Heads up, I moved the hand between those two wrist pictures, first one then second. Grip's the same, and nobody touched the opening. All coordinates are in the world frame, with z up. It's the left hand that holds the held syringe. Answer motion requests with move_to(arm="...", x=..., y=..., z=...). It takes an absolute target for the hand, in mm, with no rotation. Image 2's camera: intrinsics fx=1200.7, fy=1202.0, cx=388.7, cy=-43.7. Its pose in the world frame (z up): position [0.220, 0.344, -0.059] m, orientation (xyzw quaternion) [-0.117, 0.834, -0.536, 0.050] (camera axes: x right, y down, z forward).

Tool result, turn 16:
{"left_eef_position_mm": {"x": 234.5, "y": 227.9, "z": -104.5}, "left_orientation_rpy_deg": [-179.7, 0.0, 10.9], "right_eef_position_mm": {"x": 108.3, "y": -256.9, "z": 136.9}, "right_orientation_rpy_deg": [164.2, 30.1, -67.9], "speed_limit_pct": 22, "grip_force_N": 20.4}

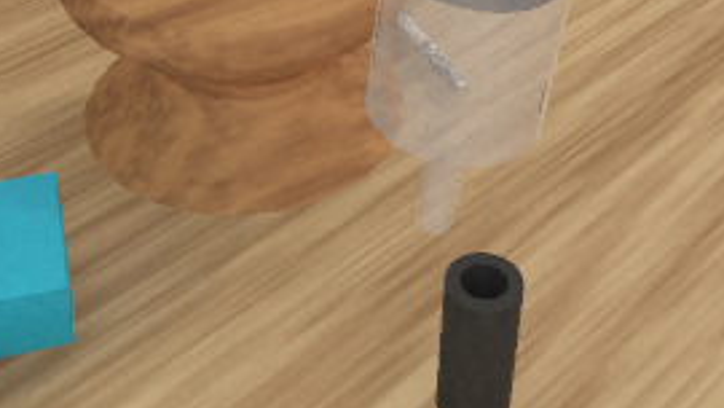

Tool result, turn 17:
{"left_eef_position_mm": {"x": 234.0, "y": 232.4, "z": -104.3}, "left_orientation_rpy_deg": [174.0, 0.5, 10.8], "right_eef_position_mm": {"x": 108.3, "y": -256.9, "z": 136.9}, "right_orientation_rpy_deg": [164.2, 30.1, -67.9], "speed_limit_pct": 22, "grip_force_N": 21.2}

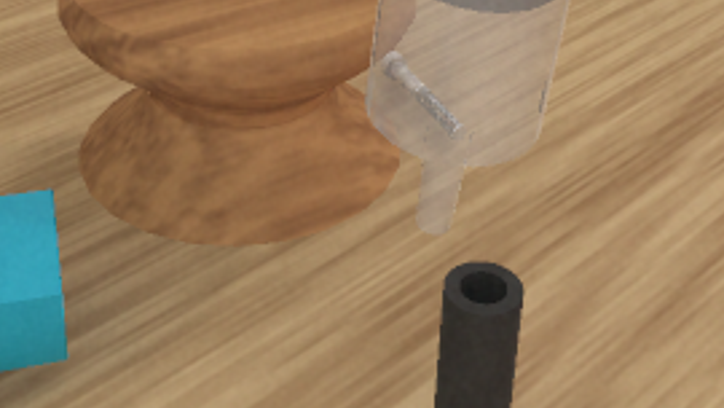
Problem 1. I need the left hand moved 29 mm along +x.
move_to(arm="left", x=263.0, y=232.4, z=-104.3)
